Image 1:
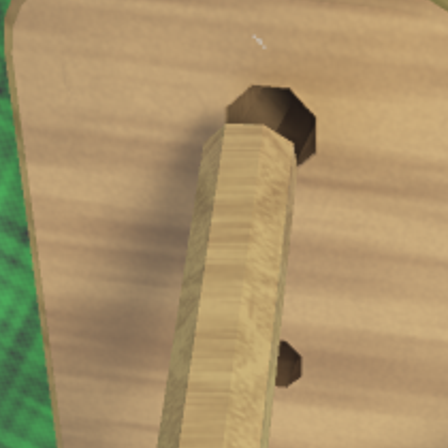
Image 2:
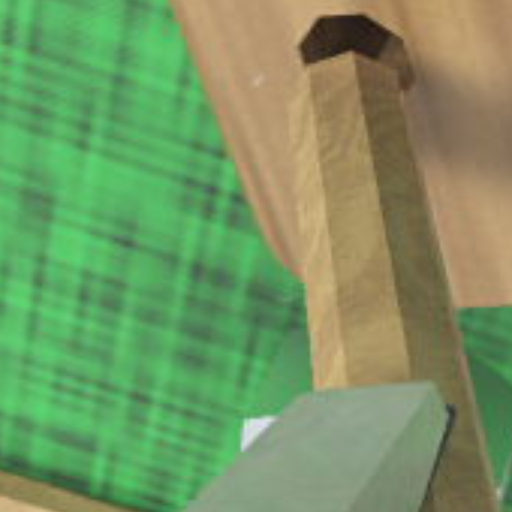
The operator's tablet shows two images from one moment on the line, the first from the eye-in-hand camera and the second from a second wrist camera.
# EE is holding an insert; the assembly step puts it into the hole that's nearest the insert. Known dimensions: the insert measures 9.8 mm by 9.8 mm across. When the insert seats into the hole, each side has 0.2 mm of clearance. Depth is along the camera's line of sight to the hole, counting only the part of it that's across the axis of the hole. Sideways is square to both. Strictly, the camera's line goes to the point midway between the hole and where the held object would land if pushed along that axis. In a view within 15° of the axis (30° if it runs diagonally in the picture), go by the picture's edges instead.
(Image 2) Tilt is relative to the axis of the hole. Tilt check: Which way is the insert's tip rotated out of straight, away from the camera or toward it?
The tip is rotated 20.3° away from the camera.
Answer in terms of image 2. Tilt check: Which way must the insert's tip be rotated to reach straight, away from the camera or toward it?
The tip must be rotated 20.3° toward the camera.
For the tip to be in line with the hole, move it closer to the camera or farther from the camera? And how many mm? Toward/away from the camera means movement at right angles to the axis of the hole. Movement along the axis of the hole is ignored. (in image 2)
0.4 mm closer
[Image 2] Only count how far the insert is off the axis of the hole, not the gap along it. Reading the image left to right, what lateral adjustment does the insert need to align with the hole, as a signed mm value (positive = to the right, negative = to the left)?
-1.1 mm
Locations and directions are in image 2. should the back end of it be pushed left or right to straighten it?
left
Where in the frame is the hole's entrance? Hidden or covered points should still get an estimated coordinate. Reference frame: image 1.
[271, 130]
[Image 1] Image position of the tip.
[251, 154]
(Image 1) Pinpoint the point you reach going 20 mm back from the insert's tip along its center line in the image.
[232, 300]
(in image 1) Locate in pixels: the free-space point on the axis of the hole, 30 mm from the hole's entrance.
[200, 253]
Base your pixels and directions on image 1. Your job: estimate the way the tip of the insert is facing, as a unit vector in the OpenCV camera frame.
[0.01, -0.86, 0.51]
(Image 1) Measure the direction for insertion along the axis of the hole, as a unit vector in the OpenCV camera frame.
[0.10, -0.58, 0.81]
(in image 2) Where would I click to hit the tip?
[347, 104]
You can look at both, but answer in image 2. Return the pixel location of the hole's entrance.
[356, 63]
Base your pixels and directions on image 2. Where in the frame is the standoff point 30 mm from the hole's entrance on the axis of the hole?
[242, 268]
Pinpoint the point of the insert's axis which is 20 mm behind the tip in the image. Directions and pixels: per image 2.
[364, 202]
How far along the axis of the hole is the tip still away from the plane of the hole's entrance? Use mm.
5.4 mm
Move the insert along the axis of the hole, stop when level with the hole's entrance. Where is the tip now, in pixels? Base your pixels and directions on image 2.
[365, 71]
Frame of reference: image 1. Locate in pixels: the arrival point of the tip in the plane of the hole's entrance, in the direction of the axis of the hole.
[262, 134]
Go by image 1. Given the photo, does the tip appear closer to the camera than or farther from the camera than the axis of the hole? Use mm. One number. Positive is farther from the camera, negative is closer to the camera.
+1.0
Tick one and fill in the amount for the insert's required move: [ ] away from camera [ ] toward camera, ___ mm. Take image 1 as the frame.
Toward camera, 1.0 mm
